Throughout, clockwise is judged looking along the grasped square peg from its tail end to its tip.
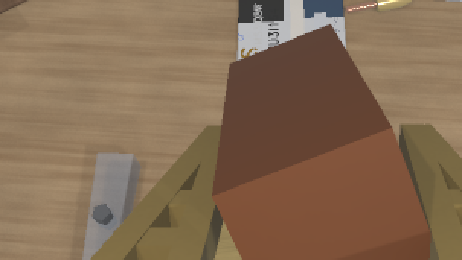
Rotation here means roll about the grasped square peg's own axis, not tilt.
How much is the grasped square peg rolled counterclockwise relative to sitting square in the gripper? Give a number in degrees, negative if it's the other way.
20
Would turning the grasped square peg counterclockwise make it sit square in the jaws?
no
